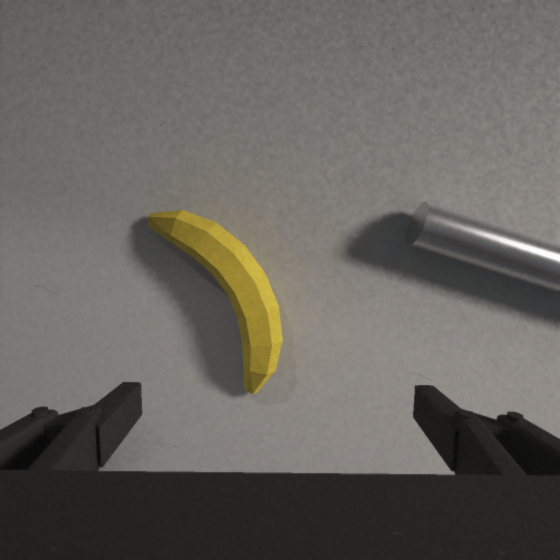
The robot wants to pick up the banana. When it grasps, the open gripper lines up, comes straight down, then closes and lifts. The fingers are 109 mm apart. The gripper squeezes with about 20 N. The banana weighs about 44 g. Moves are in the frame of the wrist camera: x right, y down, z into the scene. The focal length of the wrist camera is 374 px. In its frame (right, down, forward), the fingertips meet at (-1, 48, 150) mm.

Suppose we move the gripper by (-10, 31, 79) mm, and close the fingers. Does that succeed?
No

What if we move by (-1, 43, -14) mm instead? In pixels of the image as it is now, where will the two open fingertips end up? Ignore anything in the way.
(124, 527) and (423, 530)

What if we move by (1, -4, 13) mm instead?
(154, 380) and (405, 383)

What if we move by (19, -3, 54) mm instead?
(212, 361) and (412, 363)

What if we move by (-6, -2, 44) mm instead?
(161, 366) and (371, 369)

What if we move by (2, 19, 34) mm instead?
(171, 415) and (392, 417)

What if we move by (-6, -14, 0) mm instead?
(126, 364) and (398, 367)
